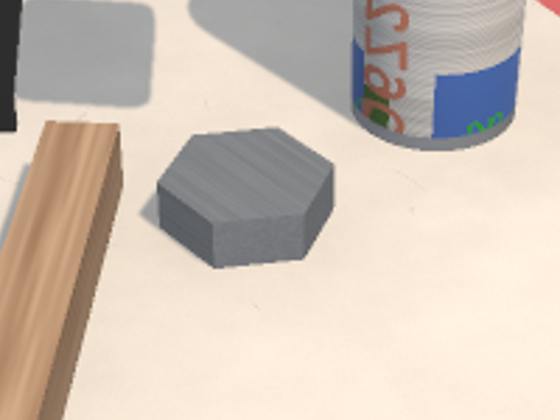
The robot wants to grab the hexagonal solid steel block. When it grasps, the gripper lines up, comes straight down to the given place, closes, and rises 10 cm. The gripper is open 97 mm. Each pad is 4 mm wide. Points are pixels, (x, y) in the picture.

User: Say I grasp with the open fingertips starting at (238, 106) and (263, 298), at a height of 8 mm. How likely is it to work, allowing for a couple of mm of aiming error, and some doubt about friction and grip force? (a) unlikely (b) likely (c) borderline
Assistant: b
